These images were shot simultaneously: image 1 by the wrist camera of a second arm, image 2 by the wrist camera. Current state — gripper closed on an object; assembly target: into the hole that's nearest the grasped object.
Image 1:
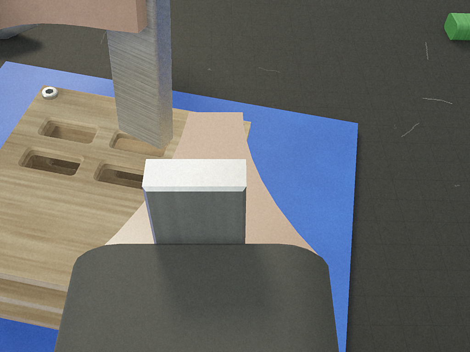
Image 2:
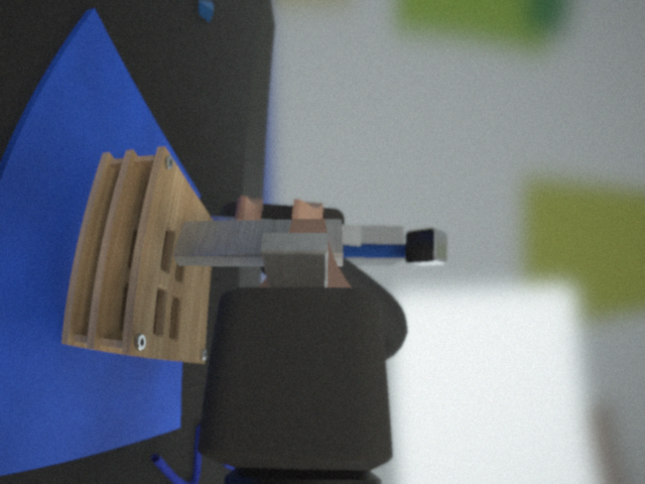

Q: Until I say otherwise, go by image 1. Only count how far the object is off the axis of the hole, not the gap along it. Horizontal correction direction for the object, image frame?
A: left
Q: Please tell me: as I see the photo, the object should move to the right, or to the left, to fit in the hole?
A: To the left
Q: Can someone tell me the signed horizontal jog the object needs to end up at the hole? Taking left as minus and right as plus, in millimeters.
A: -2.7 mm
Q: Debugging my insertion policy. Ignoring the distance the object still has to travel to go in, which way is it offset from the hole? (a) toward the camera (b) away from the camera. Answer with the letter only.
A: a
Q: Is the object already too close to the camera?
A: Yes
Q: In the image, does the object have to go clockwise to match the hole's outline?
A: No.
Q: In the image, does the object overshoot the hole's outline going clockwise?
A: Yes.
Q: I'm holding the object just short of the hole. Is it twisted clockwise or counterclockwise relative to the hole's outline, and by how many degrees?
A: Clockwise, 20 degrees.
